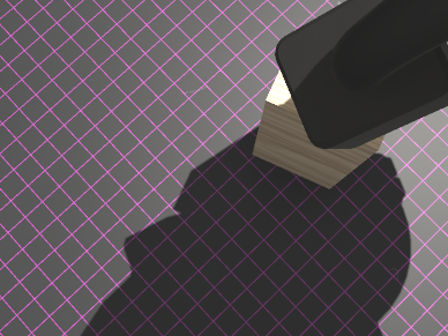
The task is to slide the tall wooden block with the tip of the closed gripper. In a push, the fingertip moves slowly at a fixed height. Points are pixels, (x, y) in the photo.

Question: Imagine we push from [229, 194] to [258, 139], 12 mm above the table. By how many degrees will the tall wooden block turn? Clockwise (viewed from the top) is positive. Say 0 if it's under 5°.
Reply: 27
